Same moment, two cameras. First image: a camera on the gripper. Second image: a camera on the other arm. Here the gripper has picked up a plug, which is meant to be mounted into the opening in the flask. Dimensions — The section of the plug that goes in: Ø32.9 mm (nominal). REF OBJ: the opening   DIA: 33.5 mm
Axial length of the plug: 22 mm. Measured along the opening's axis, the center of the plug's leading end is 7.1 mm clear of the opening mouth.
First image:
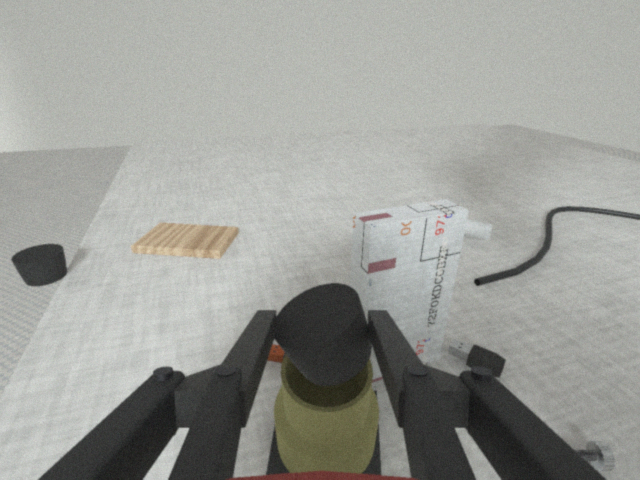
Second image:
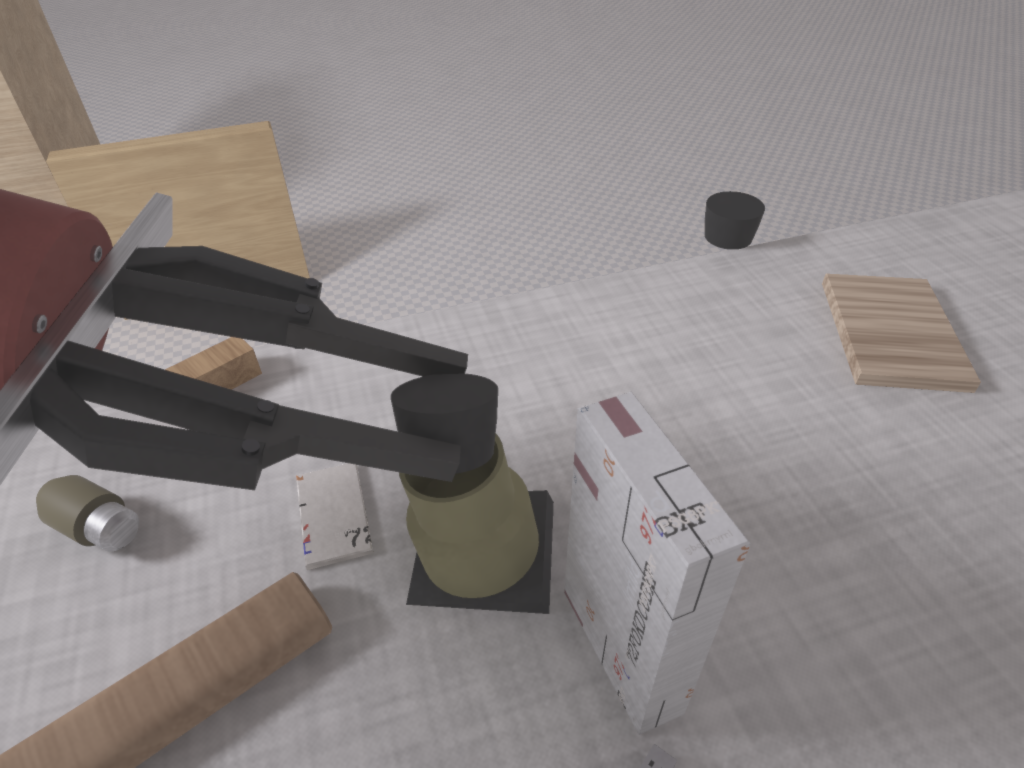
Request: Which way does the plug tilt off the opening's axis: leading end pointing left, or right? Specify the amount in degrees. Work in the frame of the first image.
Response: 22° right
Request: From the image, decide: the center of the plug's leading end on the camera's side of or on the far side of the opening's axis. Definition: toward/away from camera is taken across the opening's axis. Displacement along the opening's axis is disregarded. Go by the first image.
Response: far side
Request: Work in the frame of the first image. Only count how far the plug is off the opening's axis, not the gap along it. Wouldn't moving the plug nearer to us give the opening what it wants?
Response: Yes
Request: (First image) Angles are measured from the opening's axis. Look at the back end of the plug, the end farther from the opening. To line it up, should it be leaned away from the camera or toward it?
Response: Toward it
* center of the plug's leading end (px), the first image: (336, 354)
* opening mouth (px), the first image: (326, 368)
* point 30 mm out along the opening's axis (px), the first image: (327, 316)
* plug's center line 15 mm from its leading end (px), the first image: (322, 327)
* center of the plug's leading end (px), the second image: (449, 453)
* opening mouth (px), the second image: (450, 459)
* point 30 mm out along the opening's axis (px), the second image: (429, 397)
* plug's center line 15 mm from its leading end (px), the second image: (446, 412)
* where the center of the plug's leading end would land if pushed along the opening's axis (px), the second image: (454, 466)
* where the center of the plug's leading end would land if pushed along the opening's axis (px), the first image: (335, 365)
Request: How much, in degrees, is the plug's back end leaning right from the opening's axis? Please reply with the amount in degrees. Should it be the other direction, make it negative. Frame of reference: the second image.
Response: 13
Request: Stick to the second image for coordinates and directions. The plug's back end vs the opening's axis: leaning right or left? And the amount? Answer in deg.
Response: 13° right
